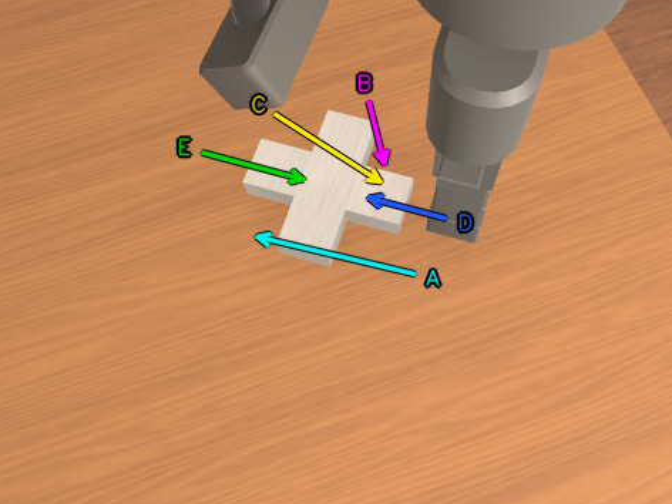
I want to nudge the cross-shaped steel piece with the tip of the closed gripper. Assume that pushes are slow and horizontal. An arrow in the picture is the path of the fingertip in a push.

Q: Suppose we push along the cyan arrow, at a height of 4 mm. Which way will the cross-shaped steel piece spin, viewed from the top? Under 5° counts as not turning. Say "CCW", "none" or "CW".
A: CW
